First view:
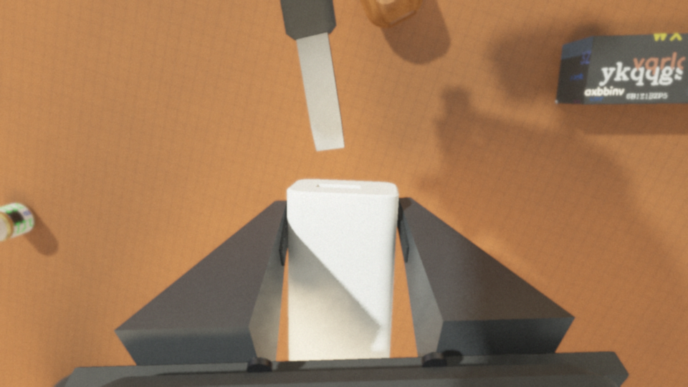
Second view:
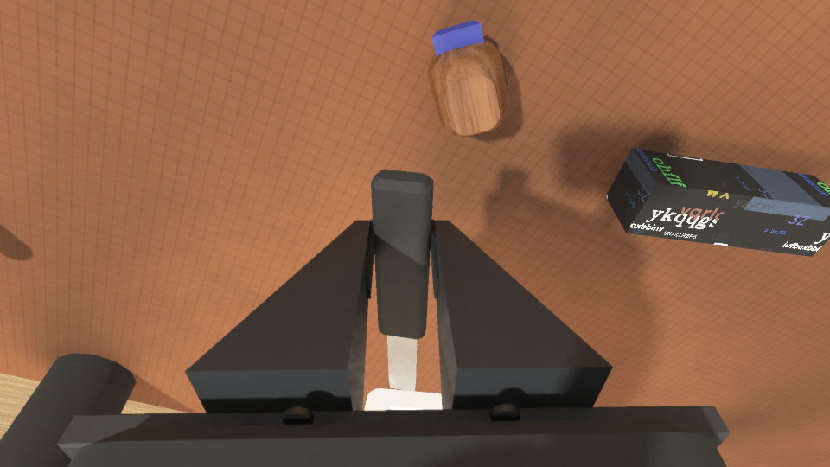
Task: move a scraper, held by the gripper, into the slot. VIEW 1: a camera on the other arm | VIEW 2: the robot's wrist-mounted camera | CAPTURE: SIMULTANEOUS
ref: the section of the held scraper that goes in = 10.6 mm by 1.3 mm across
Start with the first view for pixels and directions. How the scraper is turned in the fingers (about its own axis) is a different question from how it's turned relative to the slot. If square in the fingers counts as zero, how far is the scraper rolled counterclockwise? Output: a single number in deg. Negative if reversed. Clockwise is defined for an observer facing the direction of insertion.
-11
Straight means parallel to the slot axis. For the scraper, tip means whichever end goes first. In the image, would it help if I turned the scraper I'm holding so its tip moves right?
No
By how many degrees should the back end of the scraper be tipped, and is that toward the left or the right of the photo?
10°, toward the right.
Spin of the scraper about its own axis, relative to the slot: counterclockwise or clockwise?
clockwise
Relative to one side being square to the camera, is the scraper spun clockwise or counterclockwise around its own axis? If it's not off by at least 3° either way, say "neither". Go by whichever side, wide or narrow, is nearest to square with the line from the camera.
clockwise
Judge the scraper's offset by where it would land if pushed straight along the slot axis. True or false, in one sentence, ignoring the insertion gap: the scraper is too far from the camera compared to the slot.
True, it is too far from the camera.
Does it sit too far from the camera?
Yes.
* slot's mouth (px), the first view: [338, 186]
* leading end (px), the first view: [330, 149]
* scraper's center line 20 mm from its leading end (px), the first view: [320, 87]
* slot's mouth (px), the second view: [405, 413]
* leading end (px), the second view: [402, 389]
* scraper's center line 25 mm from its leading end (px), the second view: [402, 349]
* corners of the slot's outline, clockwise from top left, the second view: [389, 407], [421, 410], [421, 418], [389, 416]
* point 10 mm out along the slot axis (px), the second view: [410, 399]
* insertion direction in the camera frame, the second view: [-0.20, 0.77, 0.61]
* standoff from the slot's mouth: 12 mm
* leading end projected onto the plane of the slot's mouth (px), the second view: [397, 405]
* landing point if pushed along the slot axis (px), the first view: [330, 183]
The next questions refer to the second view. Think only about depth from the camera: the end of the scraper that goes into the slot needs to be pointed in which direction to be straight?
Toward the camera
